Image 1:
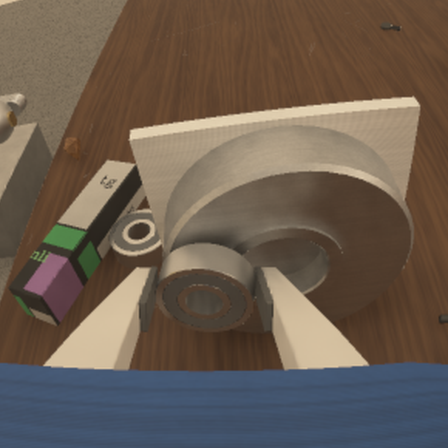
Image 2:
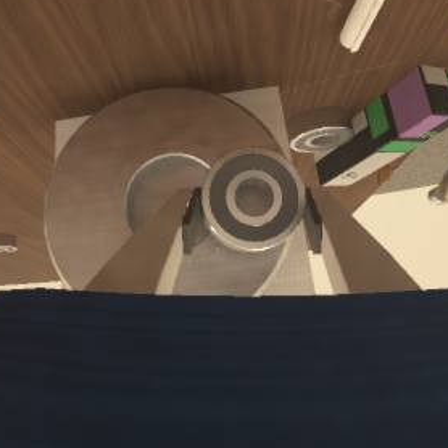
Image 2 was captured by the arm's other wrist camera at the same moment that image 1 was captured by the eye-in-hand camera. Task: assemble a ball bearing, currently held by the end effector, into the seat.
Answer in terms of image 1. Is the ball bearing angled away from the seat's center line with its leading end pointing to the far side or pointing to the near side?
far side
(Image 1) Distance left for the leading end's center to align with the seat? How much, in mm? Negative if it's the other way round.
-27.9
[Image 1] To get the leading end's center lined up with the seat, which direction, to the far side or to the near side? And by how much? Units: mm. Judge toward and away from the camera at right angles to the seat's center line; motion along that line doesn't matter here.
far side, 5.0 mm
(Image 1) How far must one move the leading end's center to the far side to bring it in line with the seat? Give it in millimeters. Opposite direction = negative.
5.0
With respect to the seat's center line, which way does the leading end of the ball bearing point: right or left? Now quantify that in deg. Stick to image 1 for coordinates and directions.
right, 8°
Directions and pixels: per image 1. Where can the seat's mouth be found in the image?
[282, 271]
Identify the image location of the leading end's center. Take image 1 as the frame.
[208, 278]
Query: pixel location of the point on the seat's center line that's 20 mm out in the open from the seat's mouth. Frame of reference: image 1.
[289, 315]
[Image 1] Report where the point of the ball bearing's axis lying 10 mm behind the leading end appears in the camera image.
[204, 298]
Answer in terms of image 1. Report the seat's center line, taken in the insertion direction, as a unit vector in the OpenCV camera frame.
[-0.04, -0.72, 0.69]
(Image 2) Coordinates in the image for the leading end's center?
[250, 202]
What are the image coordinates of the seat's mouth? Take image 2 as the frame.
[172, 201]
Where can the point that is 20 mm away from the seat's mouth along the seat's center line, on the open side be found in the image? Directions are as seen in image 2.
[161, 186]
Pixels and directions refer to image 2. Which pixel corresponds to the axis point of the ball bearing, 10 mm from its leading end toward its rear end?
[253, 198]
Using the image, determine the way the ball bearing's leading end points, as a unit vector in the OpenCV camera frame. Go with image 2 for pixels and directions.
[-0.13, 0.27, 0.96]
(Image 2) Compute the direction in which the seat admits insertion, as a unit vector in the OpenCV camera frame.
[0.02, 0.34, 0.94]
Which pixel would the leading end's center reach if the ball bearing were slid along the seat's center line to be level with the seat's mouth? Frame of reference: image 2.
[250, 204]
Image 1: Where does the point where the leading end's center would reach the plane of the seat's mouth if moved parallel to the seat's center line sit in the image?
[207, 271]
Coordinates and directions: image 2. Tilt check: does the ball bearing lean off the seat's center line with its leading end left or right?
left
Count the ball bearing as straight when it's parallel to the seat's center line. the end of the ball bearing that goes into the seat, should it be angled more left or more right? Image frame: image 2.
right
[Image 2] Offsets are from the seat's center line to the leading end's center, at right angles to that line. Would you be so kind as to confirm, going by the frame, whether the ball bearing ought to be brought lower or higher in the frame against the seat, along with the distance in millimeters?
Higher, 1.3 mm
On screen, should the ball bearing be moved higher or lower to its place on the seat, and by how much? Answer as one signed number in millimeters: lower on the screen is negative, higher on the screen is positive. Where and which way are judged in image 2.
+1.3 mm
